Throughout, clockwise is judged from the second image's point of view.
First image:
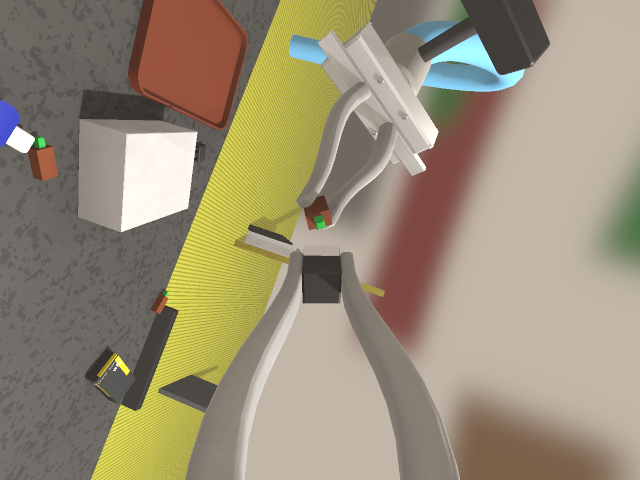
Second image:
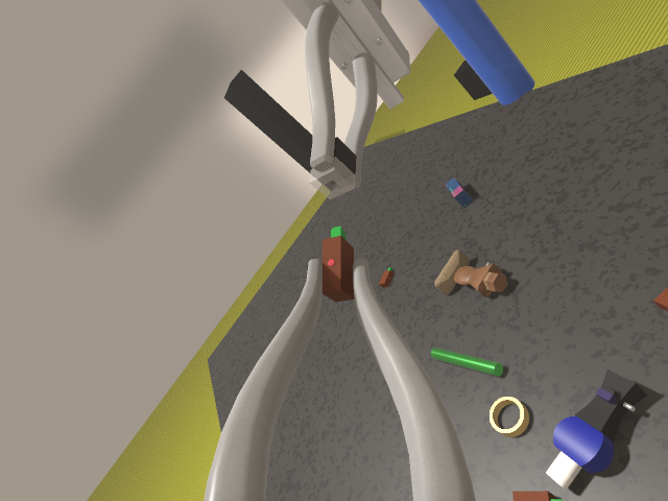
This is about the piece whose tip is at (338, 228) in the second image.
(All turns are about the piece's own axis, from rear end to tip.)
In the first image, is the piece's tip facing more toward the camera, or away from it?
toward
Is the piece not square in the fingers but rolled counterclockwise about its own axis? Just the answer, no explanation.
yes
